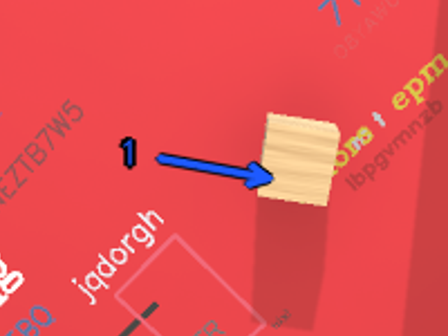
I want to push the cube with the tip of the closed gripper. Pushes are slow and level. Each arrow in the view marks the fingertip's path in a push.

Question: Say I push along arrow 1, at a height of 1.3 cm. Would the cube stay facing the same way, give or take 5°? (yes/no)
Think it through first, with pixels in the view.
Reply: The push goes from [160, 158] to [268, 178].
In the view, it goes mostly right.
The center of mass is at [296, 158].
The push's line passes below the center of mass.
Pushing right, below the center of mass, turns it counterclockwise.
Answer: no
